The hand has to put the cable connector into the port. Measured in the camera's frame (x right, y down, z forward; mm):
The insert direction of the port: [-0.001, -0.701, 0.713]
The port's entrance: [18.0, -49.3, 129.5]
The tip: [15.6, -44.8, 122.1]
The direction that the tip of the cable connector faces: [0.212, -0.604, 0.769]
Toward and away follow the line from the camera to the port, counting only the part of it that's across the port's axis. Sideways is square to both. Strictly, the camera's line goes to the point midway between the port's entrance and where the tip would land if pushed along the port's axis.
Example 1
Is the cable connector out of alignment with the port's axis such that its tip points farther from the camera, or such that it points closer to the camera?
farther
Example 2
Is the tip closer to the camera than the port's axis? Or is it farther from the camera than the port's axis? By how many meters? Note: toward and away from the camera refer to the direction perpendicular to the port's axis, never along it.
closer, 0.0026 m
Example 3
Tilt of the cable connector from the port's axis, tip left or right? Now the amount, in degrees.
right, 9.9 deg
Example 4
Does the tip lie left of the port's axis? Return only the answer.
yes
